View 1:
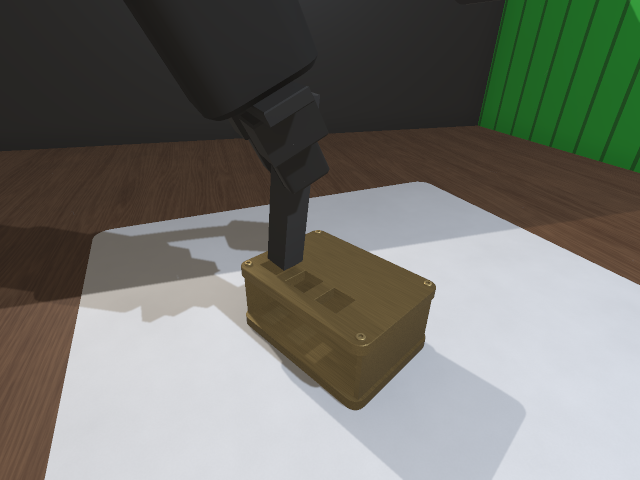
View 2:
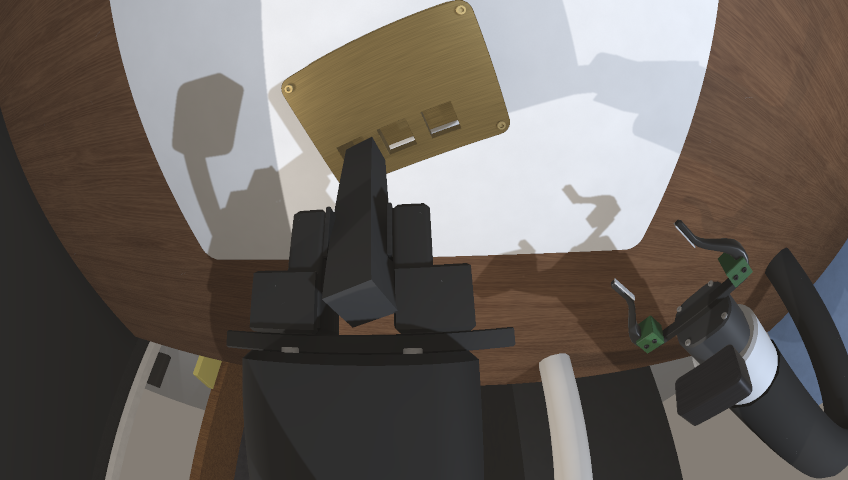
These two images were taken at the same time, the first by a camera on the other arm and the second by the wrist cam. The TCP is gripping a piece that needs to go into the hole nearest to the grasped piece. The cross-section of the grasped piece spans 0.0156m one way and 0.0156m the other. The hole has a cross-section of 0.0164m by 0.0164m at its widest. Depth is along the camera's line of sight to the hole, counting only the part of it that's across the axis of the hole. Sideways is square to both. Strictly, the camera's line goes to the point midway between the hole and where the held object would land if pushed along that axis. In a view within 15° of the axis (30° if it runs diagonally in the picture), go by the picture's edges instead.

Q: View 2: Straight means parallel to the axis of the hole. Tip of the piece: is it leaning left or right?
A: Left.

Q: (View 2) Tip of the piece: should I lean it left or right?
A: Right.

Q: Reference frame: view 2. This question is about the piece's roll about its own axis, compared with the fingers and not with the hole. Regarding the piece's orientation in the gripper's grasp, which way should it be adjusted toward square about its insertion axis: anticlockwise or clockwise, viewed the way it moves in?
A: Clockwise

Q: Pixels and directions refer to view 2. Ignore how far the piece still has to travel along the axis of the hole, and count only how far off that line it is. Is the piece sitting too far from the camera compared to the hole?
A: No

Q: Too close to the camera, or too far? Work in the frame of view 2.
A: Too close.

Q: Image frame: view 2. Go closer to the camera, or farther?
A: Farther.

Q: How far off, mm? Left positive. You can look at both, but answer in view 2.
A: -5.2 mm

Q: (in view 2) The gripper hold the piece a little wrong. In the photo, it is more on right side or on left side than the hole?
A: Right side

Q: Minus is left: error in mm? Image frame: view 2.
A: 5.2 mm

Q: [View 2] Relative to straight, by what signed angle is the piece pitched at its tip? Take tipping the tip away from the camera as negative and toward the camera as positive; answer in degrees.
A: -5.4°
